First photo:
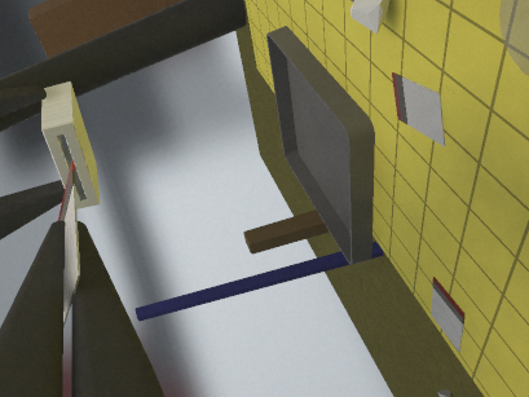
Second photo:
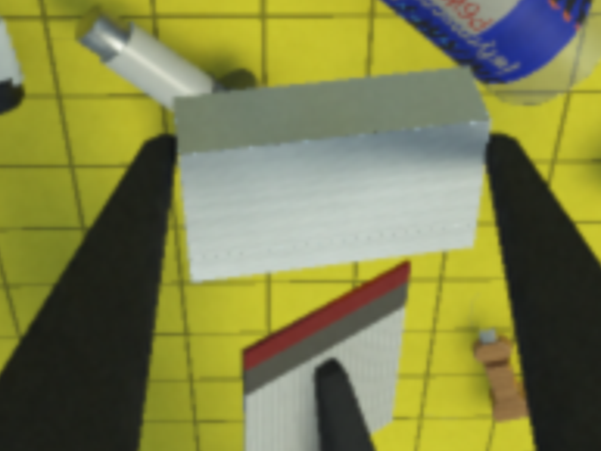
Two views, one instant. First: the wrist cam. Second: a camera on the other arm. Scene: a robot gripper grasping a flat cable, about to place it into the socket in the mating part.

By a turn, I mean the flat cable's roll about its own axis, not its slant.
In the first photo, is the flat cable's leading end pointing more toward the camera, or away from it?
Away
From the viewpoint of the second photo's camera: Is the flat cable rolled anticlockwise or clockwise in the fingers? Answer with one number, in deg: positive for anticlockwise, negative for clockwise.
8
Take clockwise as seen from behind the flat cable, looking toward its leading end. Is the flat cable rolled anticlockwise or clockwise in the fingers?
Clockwise
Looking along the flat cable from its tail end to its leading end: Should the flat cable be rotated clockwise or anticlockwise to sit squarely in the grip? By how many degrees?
Anticlockwise, 8 degrees
